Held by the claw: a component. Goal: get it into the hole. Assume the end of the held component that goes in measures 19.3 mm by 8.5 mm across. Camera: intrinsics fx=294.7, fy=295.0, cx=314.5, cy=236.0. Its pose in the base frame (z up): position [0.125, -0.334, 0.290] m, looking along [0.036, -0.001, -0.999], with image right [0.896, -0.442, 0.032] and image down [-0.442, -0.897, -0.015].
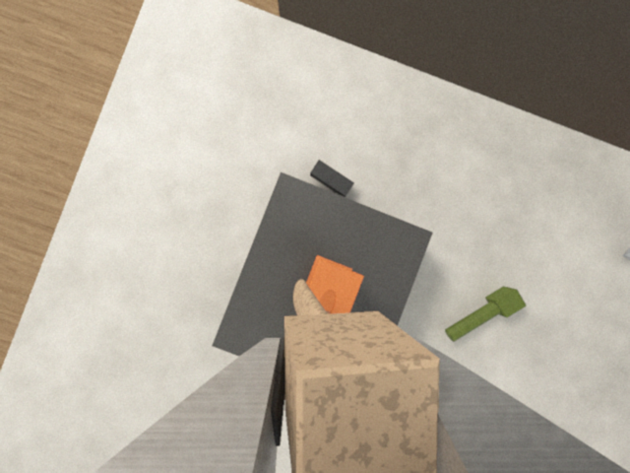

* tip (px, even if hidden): [301, 297]
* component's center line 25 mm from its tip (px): [307, 310]
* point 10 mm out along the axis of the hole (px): [327, 308]
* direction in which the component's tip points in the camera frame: [-0.17, -0.04, 0.99]
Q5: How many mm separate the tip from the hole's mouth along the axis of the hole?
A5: Can't tell exactly when looking along the axis: about 16 to 35 mm. A side view would settle it.
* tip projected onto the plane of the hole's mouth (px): [301, 288]
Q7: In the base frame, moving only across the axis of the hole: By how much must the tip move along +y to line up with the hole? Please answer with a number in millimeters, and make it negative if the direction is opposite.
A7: -15.8
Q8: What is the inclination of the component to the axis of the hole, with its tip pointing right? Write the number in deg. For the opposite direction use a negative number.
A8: -8
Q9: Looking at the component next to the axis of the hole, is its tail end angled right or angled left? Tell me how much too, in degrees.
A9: 8° right
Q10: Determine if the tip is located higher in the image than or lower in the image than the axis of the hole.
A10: higher
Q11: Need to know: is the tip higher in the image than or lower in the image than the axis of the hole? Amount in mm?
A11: 10.1 mm higher
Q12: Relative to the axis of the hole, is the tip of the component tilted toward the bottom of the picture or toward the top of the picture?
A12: up
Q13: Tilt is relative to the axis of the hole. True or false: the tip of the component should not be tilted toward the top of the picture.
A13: True
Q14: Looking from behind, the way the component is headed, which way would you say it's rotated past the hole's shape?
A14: Counterclockwise.
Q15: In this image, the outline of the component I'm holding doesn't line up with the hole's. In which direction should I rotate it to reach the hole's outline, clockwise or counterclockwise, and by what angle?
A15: Clockwise, 22°.
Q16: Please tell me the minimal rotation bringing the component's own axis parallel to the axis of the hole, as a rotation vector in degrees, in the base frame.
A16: [-6, -6, 0]
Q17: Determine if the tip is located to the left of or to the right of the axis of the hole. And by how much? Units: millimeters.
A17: 15.4 mm left
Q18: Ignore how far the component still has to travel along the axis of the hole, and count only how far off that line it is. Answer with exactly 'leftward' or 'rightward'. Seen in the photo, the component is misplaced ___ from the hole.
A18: leftward
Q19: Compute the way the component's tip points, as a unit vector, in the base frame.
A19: [-0.10, 0.11, -0.99]
